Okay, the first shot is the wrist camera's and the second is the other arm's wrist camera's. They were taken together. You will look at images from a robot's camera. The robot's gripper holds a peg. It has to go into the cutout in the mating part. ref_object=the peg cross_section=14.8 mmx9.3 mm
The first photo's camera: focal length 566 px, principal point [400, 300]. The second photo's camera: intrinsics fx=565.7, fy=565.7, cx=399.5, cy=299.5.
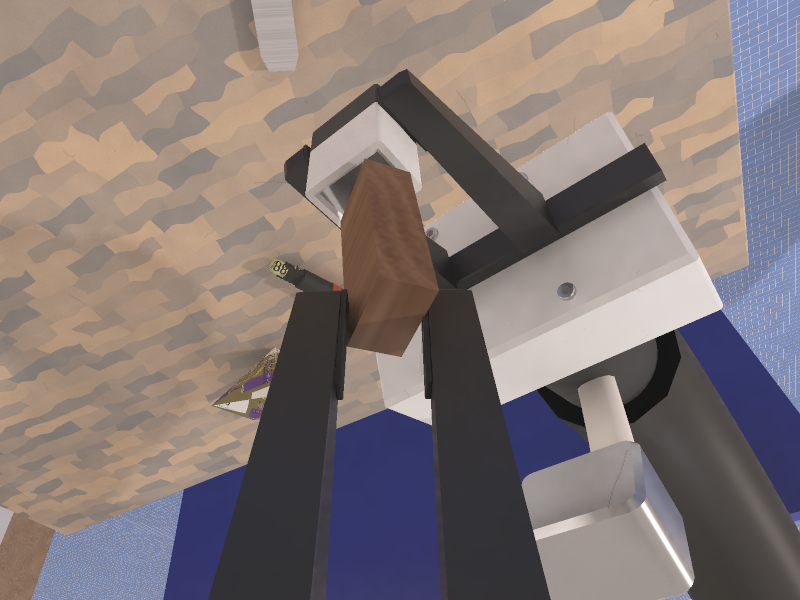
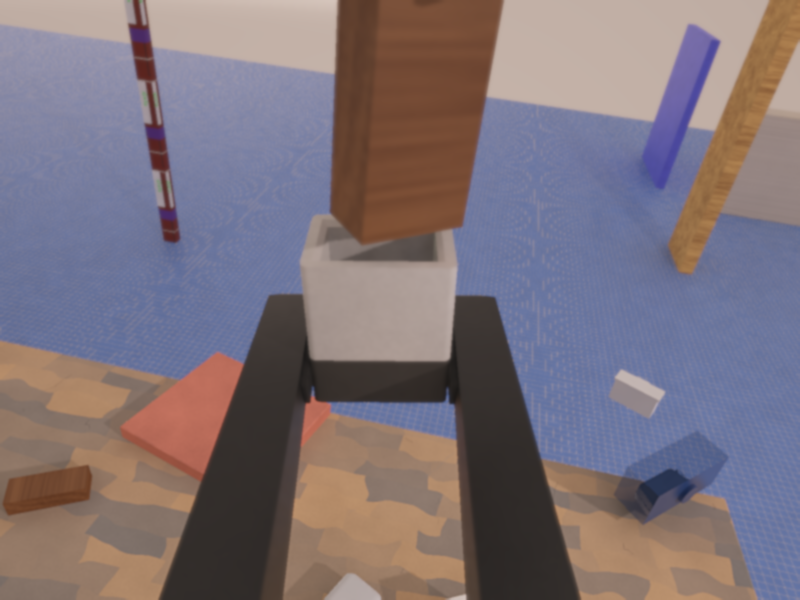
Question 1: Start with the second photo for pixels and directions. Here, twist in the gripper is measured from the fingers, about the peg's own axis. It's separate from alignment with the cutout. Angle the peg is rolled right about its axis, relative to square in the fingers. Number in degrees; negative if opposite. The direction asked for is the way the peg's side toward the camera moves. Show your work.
Across its tip, its midline runs from [345, 228] to [443, 212]
Square in the fingers, that would run from [359, 237] to [428, 204]
So it's rolled about 22° left
So: -22

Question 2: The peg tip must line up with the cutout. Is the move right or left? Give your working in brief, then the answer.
Tip at [396, 219], cutout at [380, 239]
Gap along the axis ≈ 3.3 mm
Pushed straight in, it lands at [396, 242]
Its miss has a component of 16.1 px right
Scale that way ≈ 7.41 px/mm
Offset = 16.1 / 7.41 = 2.2 mm
So: Left

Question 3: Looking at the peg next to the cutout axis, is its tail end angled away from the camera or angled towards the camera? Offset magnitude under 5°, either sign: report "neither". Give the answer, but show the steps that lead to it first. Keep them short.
If it were straight, the peg would be seen about 63° from end-on
It's seen about 64° from end-on
Its tail end leans 64 - 63 = 1° away from the camera, so its tip points towards the camera
So: neither

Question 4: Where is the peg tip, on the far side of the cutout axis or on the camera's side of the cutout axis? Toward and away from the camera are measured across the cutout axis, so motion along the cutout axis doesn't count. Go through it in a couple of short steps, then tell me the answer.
The second photo: tip at [396, 219], cutout at [380, 239]
The first photo: tip at [374, 197], cutout at [363, 191]
Let g be the gap along the axis, d the offset away from the second photo's camera, and s the offset to the right in the second photo
s ≈ 2.2 mm
In the second photo it looks 2.5 mm out along the axis: 0.87 g + 0.49 d - 0.01 s = 2.5
In the first photo it looks 1.2 mm out along the axis: 0.57 g - 0.61 d - 0.54 s = 1.2
Solving: g = 3.3 mm, d = -0.8 mm
So: Camera's side

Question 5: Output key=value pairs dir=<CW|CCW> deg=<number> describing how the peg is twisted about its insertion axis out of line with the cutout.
dir=CCW deg=30

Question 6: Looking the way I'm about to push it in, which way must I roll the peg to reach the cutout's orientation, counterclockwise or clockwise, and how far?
Clockwise, 30°.

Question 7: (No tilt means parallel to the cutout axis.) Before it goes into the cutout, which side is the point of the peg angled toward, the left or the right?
It's angled toward the left.
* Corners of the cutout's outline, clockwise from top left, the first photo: [319, 195], [377, 153], [408, 186], [351, 225]
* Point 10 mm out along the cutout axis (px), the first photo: [363, 221]
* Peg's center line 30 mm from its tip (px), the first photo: [388, 296]
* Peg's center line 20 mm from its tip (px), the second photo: [414, 57]
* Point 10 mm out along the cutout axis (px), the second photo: [379, 169]
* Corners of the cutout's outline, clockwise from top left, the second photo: [327, 221], [435, 222], [438, 258], [318, 257]
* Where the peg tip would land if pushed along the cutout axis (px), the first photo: [374, 187]
